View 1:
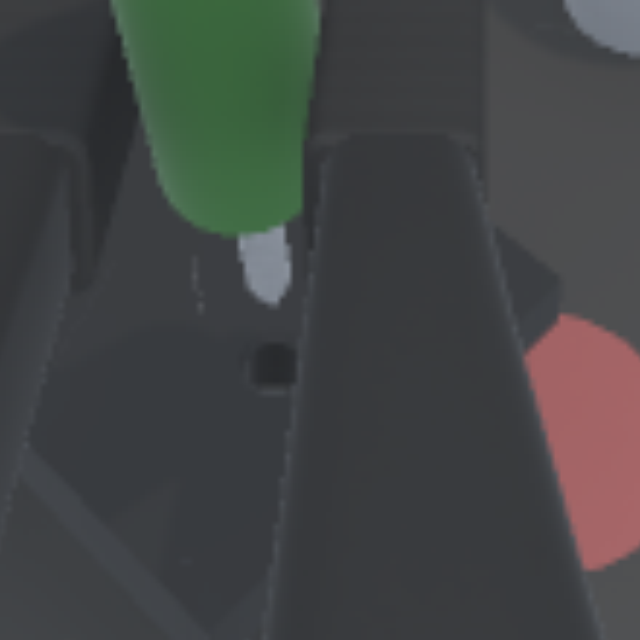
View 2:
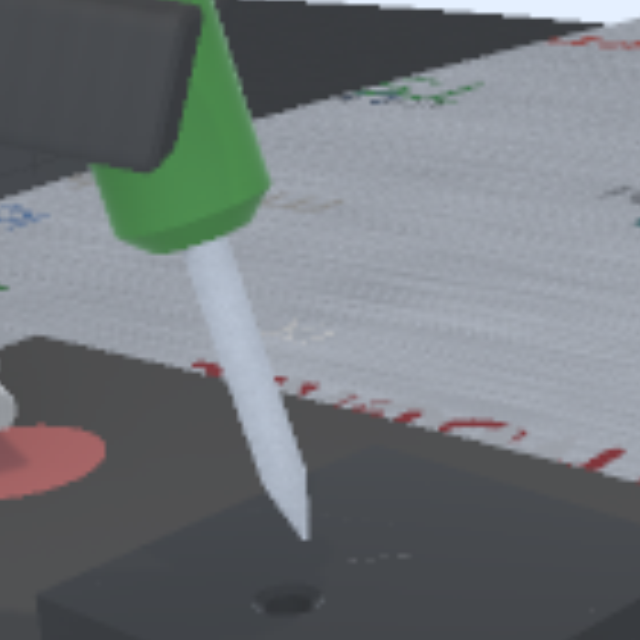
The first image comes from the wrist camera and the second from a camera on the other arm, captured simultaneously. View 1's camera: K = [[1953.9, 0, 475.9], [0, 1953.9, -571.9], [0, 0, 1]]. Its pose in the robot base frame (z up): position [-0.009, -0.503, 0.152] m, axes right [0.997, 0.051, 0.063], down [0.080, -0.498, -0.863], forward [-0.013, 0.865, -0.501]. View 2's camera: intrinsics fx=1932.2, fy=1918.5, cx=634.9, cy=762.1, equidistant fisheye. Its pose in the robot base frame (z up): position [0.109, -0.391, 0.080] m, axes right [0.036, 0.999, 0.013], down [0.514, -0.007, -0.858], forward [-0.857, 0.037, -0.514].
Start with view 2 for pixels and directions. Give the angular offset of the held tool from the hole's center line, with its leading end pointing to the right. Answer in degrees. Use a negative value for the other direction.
15

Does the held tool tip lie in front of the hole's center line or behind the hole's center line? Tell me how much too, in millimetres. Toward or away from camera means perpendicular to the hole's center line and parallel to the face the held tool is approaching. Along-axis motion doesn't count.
0 mm

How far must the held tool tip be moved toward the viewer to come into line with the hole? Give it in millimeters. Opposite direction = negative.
0

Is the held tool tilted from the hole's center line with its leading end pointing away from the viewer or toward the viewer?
toward

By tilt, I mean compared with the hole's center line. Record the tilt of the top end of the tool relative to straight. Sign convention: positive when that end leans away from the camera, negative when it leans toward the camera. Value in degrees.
5°

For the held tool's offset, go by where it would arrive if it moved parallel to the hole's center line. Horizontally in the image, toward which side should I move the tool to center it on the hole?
The left.

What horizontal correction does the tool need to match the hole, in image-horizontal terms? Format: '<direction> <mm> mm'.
left 2 mm
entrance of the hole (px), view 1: (275, 362)
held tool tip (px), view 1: (273, 302)
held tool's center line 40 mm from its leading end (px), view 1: (225, 43)
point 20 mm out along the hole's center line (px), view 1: (278, 184)
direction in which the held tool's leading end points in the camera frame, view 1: [0.00, 0.71, 0.71]
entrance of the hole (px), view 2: (287, 599)
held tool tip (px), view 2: (306, 539)
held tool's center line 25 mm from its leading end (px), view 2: (197, 222)
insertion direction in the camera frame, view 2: [-0.01, 0.86, 0.51]
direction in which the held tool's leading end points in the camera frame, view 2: [0.25, 0.85, 0.46]
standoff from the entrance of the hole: 5 mm
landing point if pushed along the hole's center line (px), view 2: (310, 596)
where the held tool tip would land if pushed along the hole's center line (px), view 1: (273, 342)
